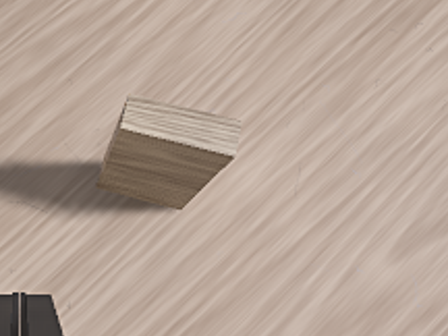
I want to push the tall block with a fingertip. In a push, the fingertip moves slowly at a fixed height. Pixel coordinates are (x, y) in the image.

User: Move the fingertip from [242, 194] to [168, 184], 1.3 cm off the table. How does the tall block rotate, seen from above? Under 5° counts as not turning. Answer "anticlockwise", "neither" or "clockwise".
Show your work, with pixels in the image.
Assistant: In the image, it goes mostly left.
The center of mass is at [158, 159]. Projected to the push's height, it's at [145, 178].
The push's line passes through the center of mass.
Pushing left, through the center of mass, slides it with almost no turn.
Answer: neither
